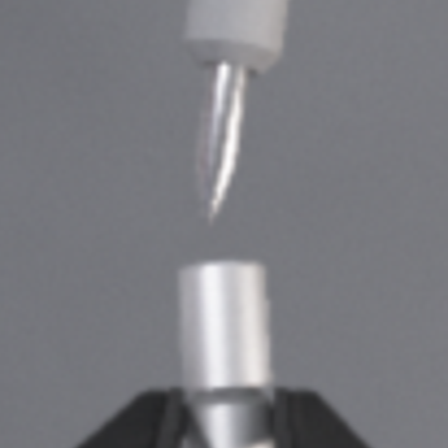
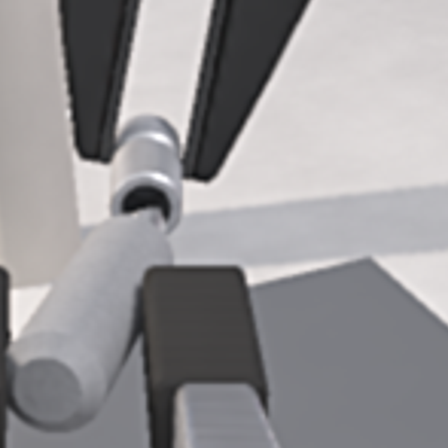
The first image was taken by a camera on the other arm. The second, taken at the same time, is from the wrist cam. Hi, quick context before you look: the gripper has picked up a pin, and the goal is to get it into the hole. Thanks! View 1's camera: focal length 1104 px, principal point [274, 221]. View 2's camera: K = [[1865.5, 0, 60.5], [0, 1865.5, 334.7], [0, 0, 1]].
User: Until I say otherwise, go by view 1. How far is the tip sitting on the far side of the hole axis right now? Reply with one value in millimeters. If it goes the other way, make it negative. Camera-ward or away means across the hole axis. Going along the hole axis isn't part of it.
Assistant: -1.6
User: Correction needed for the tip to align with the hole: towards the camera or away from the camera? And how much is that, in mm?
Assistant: away, 1.6 mm
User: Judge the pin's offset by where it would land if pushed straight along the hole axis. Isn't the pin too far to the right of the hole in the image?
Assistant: No
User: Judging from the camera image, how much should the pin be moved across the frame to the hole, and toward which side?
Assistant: 1.3 mm toward the right
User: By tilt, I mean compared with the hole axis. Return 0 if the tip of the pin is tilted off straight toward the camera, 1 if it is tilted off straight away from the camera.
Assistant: 1
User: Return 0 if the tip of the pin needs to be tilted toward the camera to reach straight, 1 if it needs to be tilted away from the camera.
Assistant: 0
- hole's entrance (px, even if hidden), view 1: [220, 266]
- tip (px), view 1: [206, 225]
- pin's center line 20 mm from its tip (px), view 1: [232, 46]
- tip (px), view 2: [157, 211]
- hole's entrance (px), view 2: [145, 208]
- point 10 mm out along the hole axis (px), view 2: [145, 239]
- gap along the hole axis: 4.4 mm
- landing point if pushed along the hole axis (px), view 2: [157, 198]
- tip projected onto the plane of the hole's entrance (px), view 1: [209, 265]
